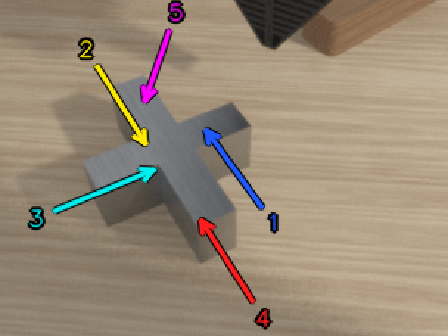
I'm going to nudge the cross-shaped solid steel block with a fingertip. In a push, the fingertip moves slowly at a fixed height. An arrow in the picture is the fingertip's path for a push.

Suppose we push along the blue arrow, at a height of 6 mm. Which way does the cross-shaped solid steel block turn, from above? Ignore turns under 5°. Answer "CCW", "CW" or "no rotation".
CCW
